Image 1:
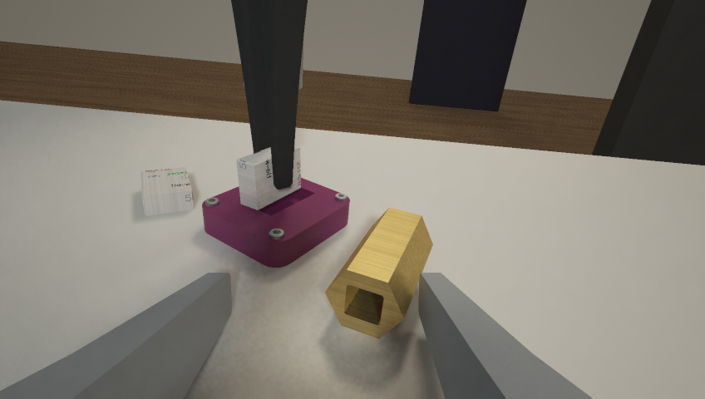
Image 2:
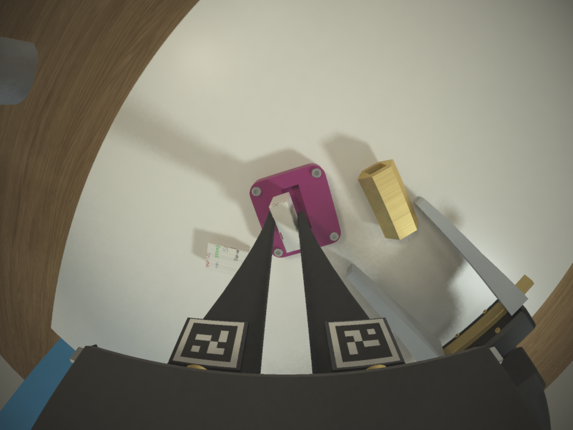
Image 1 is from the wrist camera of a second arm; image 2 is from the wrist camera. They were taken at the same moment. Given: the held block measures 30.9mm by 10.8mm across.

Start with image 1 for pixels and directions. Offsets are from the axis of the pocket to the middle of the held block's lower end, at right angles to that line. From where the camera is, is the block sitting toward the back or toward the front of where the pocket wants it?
back
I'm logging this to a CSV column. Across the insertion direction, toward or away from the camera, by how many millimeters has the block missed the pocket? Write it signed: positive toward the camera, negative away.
-3
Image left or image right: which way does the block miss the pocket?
Image left
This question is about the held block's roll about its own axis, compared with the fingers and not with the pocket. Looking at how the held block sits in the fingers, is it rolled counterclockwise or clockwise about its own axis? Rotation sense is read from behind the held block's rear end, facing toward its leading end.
counterclockwise
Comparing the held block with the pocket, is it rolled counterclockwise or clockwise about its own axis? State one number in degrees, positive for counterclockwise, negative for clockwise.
+2
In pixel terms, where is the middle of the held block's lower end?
(272, 196)
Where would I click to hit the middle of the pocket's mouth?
(285, 199)
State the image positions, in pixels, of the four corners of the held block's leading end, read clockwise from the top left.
(242, 204), (285, 184), (299, 188), (257, 210)
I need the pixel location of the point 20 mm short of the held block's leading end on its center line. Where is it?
(270, 157)
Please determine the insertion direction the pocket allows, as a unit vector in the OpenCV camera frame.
[-0.09, 0.88, 0.46]
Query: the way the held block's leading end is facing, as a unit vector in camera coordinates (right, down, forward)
[-0.03, 0.90, 0.44]
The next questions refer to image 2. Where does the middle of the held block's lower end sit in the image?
(288, 215)
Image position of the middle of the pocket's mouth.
(296, 209)
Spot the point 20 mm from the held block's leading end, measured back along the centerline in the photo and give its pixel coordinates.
(286, 226)
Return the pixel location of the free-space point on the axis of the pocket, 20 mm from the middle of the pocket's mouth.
(297, 218)
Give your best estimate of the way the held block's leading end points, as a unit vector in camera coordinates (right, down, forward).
[0.07, -0.33, 0.94]
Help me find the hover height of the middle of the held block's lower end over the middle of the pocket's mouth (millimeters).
1 mm
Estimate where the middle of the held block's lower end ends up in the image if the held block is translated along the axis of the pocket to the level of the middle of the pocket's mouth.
(288, 215)
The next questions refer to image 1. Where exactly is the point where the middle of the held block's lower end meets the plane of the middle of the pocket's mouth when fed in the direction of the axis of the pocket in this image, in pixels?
(272, 197)
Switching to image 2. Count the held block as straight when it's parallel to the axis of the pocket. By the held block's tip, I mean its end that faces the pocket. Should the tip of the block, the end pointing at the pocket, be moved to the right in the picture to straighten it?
No
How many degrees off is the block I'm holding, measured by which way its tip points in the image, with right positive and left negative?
3°
